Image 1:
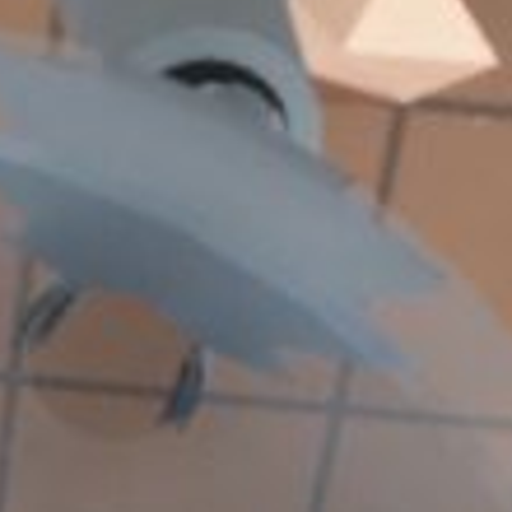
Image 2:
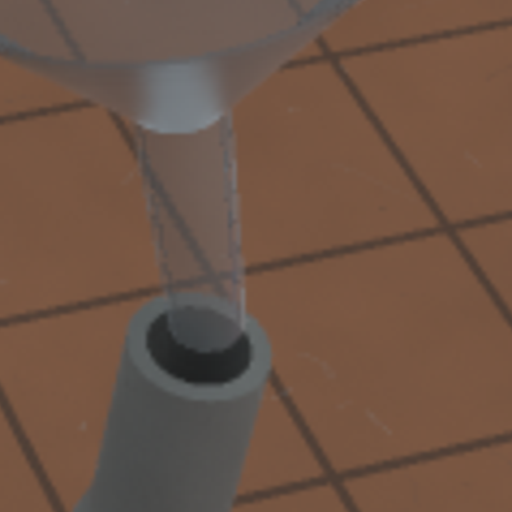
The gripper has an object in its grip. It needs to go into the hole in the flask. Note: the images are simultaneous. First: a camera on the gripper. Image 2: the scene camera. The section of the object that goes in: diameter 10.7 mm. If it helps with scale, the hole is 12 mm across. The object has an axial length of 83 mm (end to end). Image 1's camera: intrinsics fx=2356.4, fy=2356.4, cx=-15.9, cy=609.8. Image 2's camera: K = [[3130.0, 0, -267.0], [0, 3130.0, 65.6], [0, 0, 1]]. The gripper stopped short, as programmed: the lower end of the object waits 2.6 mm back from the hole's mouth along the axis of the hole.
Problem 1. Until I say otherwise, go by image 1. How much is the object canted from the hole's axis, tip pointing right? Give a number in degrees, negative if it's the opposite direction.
13

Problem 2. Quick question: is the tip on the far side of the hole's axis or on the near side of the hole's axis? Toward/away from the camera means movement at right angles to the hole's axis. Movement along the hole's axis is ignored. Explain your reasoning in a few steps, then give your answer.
Image 1: tip at (224, 143), hole at (203, 141)
Image 2: tip at (207, 322), hole at (199, 345)
Let g be the gap along the axis, d the offset away from image 1's camera, and s the offset to the right in image 1
s ≈ 1.4 mm
In image 1 it looks 0.4 mm out along the axis: 0.4 g + 0.92 d - 0.01 s = 0.4
In image 2 it looks 2.8 mm out along the axis: 0.69 g - 0.42 d + 0.59 s = 2.8
Solving: g = 2.5 mm, d = -0.6 mm
Final answer: Near side

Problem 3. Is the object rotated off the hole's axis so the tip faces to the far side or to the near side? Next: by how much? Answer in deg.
Far side, 7°
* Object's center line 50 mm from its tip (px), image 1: (56, 467)
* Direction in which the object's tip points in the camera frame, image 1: [0.26, -0.49, 0.83]
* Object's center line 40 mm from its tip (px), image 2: (176, 78)
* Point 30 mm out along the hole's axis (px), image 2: (246, 155)
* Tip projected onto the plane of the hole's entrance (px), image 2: (203, 337)
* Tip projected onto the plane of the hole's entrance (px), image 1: (221, 129)
